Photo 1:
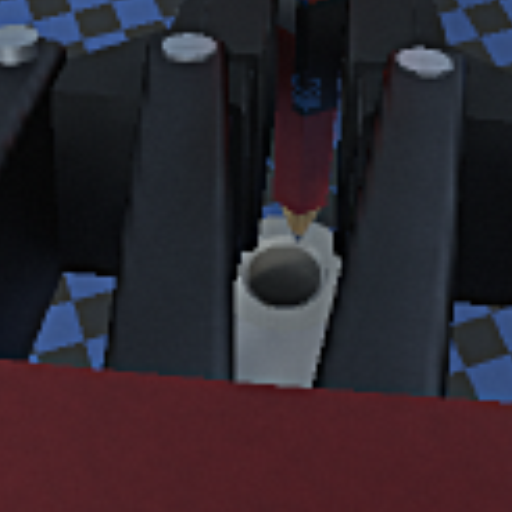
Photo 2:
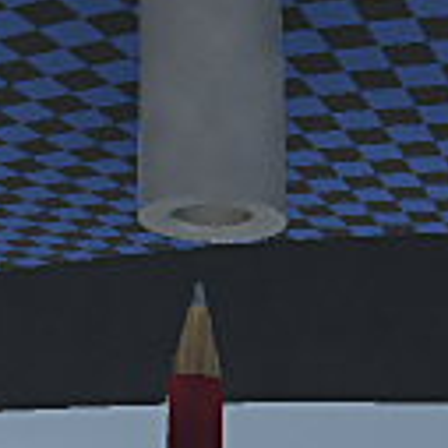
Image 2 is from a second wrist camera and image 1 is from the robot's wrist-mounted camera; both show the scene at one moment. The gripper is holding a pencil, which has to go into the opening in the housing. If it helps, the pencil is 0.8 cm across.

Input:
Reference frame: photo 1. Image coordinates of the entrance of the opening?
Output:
(284, 272)

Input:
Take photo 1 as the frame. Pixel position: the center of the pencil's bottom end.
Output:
(297, 238)

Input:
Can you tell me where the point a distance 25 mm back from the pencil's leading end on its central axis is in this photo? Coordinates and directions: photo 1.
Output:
(304, 145)

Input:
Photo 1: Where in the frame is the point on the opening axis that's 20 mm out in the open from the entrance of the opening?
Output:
(288, 192)

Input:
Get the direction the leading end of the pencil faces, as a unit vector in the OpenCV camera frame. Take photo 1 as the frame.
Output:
[0.12, 0.50, 0.86]

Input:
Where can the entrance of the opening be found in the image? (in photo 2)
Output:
(212, 220)

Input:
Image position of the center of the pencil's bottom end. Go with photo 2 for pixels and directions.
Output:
(199, 284)

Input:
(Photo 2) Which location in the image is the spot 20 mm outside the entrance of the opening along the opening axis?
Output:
(210, 361)

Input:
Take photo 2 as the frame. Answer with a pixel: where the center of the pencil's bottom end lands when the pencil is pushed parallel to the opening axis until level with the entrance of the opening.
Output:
(199, 219)

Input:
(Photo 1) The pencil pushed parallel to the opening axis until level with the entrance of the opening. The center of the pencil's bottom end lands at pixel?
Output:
(295, 273)

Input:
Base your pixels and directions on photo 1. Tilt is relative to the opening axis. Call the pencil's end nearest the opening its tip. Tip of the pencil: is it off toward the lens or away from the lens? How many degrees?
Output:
Away from the lens, 6.4°

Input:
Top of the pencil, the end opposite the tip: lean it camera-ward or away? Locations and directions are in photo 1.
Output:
Away

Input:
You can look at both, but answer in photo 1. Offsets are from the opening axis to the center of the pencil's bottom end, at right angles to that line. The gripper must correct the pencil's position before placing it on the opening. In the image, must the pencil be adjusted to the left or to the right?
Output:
To the left

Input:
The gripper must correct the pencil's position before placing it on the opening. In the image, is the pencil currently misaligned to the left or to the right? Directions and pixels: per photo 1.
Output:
To the right

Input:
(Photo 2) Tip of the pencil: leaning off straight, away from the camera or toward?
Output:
Away

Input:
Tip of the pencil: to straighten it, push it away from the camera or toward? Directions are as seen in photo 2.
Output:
Toward
